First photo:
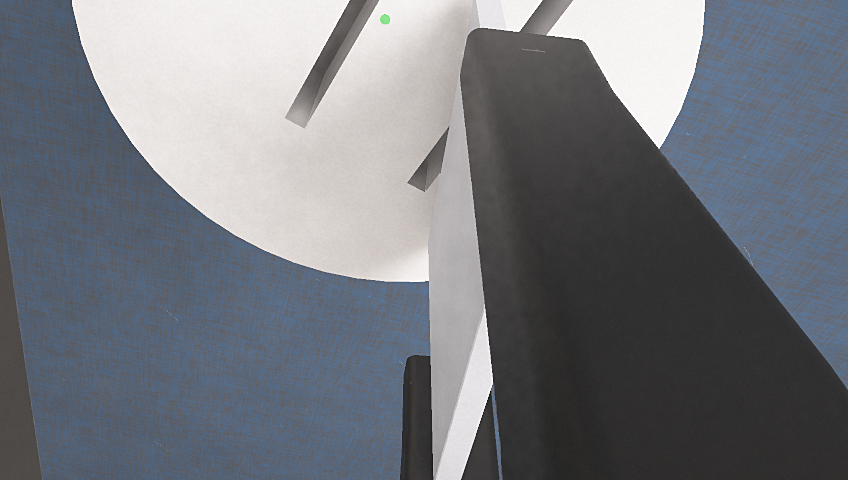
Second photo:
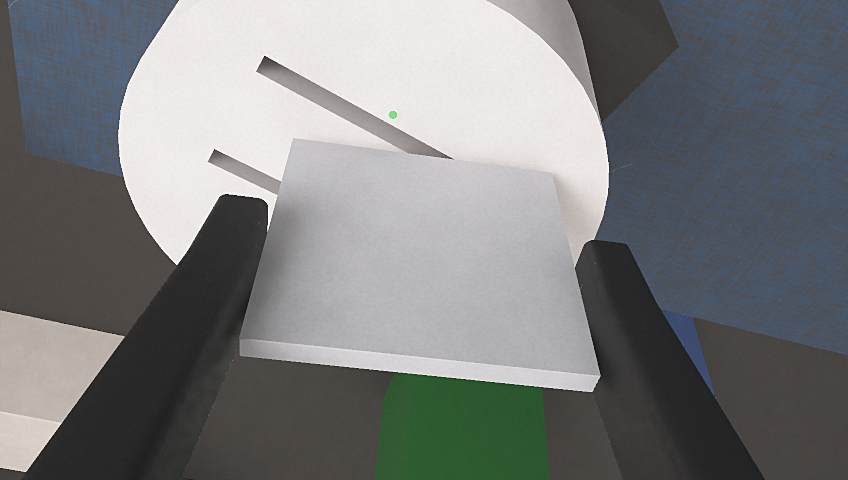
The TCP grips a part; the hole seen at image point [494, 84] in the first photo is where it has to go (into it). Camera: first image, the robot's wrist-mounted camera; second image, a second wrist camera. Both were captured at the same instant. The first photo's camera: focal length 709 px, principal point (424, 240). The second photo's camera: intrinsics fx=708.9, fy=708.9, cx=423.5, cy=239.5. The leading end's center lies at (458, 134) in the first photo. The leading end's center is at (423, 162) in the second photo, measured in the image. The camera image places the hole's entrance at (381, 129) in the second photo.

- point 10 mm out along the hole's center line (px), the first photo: (494, 108)
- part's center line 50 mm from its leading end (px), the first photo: (473, 308)
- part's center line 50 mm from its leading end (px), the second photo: (422, 309)
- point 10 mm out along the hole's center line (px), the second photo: (377, 154)
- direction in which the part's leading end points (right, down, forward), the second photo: [0.00, -0.64, 0.77]
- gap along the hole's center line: 3.3 mm
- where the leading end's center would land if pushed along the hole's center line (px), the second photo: (423, 154)
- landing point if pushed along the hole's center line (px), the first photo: (459, 126)
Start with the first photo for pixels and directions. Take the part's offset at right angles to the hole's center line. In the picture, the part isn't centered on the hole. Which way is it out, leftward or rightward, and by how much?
Leftward, 7.4 mm
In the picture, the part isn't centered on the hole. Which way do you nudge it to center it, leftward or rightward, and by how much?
Rightward, 7.4 mm
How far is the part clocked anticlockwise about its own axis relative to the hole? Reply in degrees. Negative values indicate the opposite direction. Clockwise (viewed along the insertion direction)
24
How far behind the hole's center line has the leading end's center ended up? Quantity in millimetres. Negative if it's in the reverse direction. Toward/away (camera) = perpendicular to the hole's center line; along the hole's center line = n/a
10.0
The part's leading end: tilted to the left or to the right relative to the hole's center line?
left
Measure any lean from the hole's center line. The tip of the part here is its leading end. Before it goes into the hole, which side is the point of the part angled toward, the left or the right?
It's angled toward the left.
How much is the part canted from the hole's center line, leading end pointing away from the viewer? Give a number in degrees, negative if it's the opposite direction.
-3
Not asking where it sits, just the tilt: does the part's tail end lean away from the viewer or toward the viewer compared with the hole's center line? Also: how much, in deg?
away, 3°
